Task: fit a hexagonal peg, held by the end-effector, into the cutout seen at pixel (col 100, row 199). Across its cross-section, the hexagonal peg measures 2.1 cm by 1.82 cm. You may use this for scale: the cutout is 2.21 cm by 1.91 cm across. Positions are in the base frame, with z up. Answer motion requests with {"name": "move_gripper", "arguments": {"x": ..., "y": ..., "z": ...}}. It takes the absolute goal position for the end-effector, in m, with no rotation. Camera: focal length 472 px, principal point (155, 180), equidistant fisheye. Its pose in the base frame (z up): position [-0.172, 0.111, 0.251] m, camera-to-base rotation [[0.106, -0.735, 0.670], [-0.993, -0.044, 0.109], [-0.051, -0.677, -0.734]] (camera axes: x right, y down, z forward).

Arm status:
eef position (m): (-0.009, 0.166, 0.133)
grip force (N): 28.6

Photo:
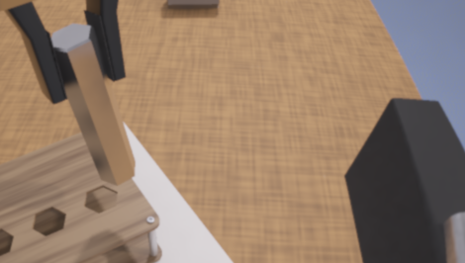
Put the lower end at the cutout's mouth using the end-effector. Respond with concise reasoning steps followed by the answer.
Now at (-0.009, 0.166, 0.133)
Move by (0.006, 0.015, -0.030)
x: -0.009 + 0.006 = -0.003
y: 0.166 + 0.015 = 0.181
z: 0.133 - 0.030 = 0.103
Final answer: {"name": "move_gripper", "arguments": {"x": -0.003, "y": 0.181, "z": 0.103}}
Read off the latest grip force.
28.6 N
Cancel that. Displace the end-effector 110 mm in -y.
{"name": "move_gripper", "arguments": {"x": -0.009, "y": 0.056, "z": 0.133}}
